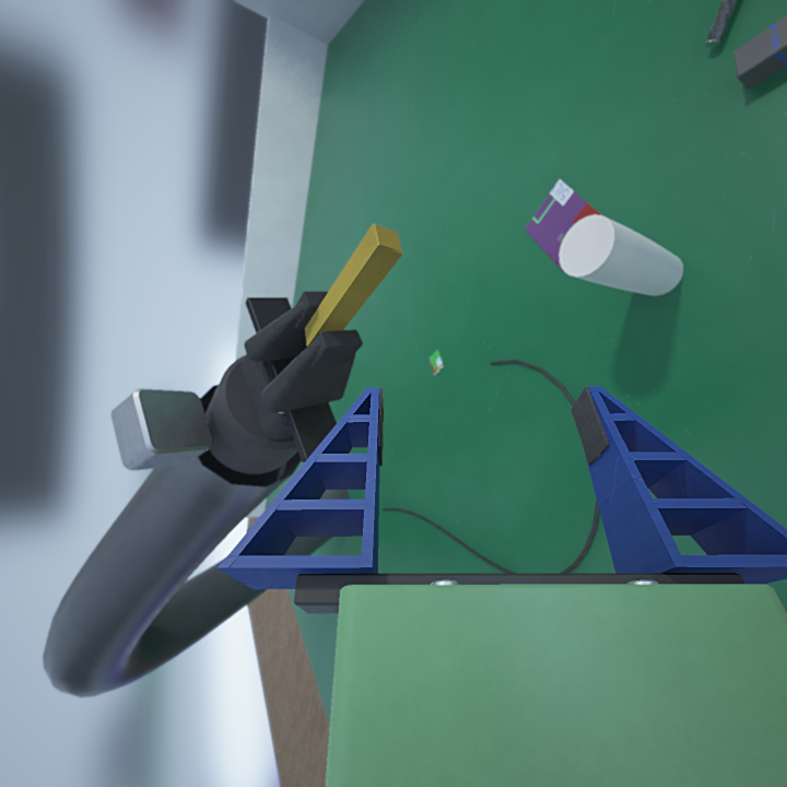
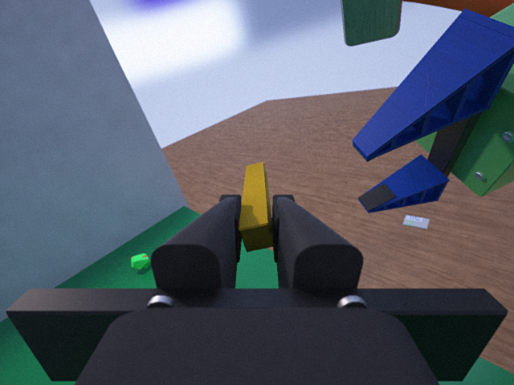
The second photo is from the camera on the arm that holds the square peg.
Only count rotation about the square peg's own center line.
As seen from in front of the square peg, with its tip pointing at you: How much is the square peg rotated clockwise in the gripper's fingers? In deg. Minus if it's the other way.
15
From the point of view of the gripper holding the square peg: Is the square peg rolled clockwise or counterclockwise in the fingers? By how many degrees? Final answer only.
15 deg counterclockwise
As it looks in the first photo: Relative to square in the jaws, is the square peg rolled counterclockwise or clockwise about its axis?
Clockwise
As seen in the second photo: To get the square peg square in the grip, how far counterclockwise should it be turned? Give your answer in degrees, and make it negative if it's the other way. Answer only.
-15
